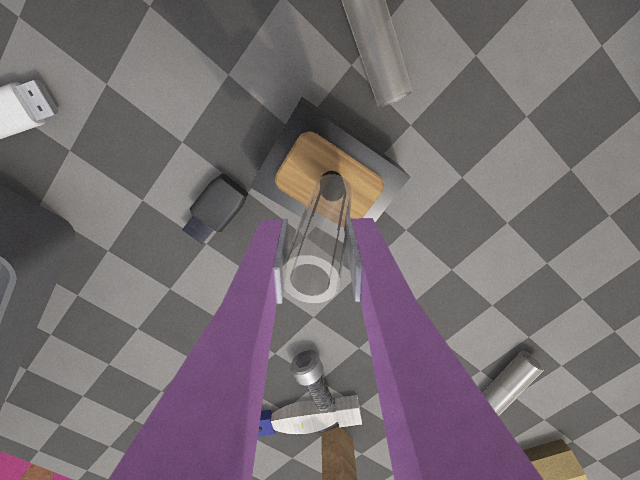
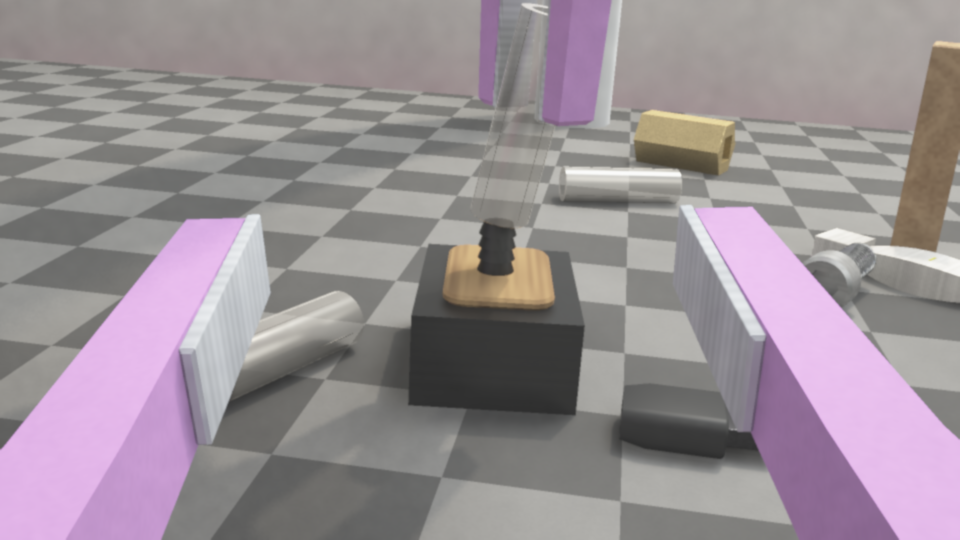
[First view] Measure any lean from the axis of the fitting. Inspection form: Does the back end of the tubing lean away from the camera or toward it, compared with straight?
The back end leans 5° away from the camera.
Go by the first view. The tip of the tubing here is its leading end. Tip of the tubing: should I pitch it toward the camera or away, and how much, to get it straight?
Away, 5°
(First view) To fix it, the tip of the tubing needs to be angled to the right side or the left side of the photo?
It needs to be angled to the left side.
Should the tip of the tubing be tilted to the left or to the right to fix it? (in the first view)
The tip should be tilted to the left.
